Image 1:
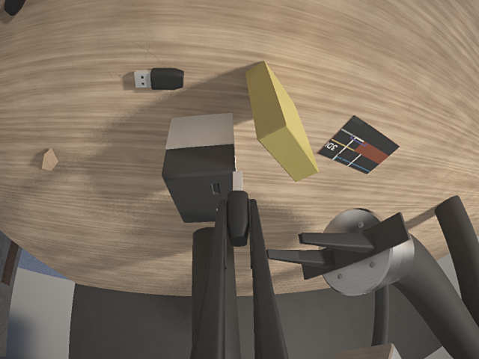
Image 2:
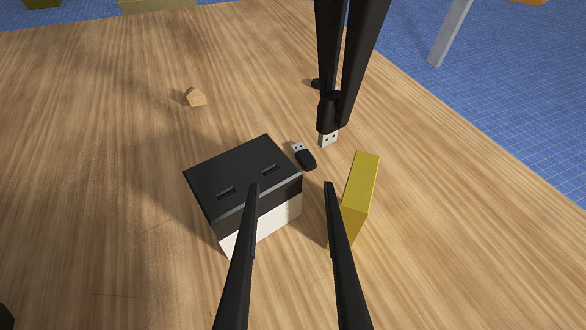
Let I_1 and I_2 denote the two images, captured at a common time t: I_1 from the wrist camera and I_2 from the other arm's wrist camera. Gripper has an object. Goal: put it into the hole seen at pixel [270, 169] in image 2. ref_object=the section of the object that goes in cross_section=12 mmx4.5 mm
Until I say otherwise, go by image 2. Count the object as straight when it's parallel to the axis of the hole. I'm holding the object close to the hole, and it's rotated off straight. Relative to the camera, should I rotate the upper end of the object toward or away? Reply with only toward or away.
toward
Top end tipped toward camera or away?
away
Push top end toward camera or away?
toward
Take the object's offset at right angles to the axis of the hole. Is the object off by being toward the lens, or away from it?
Away from the lens, 9.1 mm.
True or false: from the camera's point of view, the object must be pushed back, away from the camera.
False
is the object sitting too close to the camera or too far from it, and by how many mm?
too far from the camera, 9.1 mm
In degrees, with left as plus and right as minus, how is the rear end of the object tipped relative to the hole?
+2°
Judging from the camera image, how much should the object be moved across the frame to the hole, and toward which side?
35.7 mm toward the left
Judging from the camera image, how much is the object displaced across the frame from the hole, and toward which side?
35.7 mm toward the right
